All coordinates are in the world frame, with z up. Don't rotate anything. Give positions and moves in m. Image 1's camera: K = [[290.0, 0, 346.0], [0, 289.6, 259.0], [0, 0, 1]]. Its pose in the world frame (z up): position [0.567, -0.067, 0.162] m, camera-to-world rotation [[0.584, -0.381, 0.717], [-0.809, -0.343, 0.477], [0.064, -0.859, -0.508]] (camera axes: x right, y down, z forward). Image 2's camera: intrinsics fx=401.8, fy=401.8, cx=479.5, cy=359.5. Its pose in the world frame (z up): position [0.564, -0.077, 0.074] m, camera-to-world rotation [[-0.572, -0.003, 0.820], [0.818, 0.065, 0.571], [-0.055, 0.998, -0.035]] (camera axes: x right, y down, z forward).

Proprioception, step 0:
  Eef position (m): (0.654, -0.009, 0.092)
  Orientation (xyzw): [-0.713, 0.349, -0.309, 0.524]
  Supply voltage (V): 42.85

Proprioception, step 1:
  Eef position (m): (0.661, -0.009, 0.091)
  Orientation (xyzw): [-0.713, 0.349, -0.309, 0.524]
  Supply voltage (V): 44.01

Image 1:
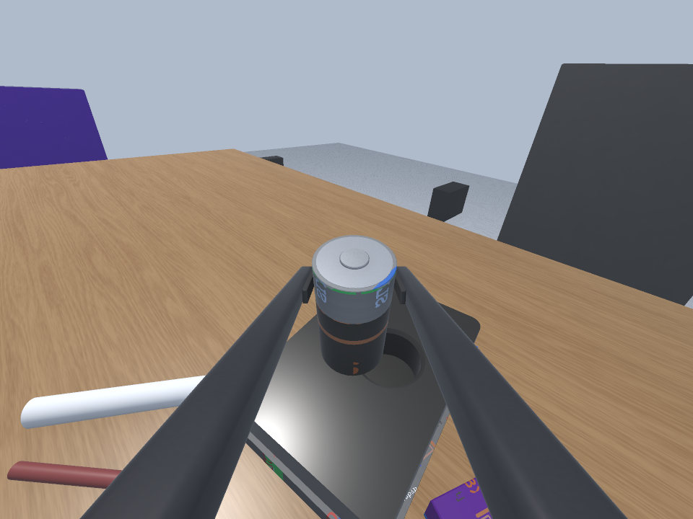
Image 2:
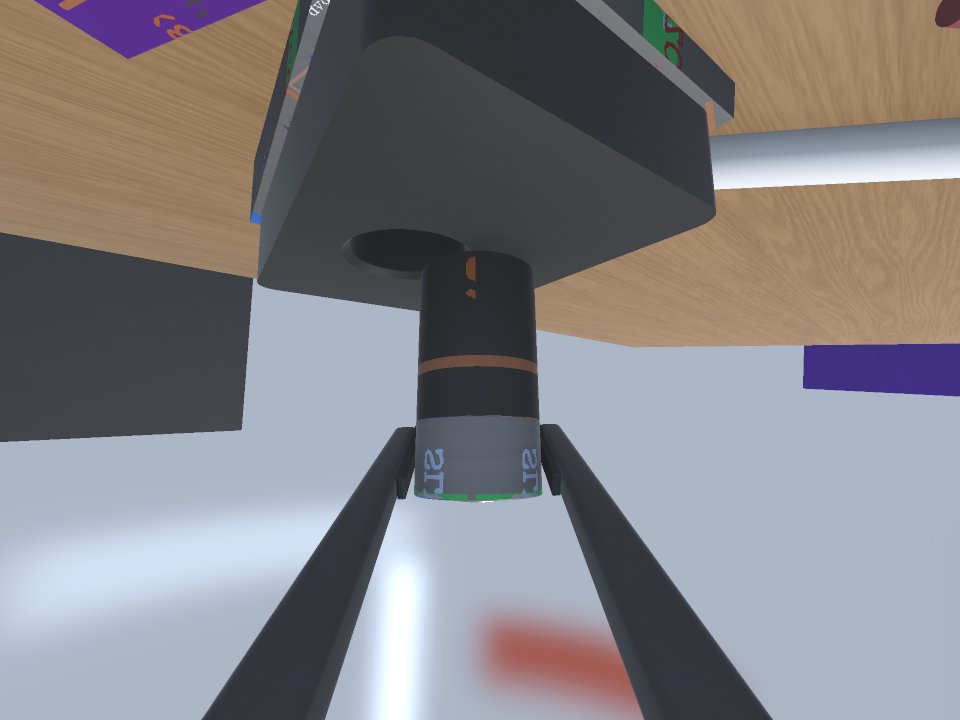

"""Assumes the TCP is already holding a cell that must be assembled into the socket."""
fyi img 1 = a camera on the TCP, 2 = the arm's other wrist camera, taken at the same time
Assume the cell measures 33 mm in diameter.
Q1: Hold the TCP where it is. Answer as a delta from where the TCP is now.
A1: (0.000, 0.000, 0.000)

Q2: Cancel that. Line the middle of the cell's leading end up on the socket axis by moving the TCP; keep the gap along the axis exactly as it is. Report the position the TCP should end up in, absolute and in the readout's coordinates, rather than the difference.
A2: (0.671, -0.026, 0.092)

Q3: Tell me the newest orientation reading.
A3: [-0.713, 0.349, -0.309, 0.524]

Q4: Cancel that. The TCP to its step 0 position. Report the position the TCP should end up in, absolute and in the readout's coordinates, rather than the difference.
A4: (0.654, -0.009, 0.092)
